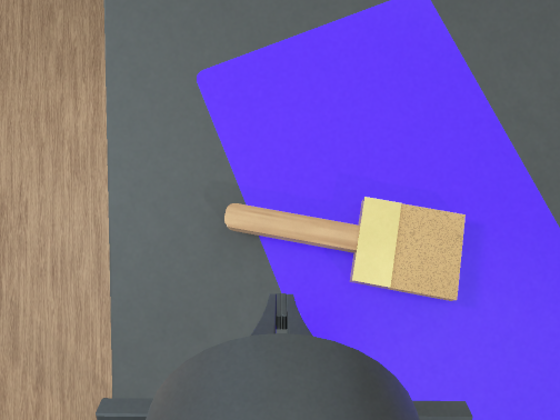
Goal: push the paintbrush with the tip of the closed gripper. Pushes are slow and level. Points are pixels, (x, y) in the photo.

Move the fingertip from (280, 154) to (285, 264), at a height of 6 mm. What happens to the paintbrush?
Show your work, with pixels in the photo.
In the photo, it goes mostly down.
The center of mass is at (367, 241).
The push's line passes left of the center of mass.
Pushing down, left of the center of mass, turns it counterclockwise.
Answer: It slides, and turns counterclockwise by about 30° (seen from above).
